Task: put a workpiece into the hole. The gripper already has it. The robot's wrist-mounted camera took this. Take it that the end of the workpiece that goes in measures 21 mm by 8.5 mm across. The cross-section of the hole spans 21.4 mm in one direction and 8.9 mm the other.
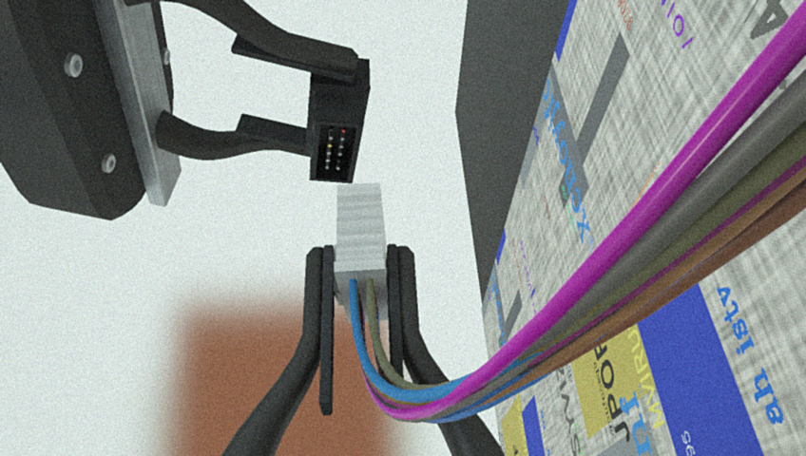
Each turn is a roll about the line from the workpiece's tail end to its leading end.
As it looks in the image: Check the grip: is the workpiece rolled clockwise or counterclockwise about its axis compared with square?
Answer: Counterclockwise
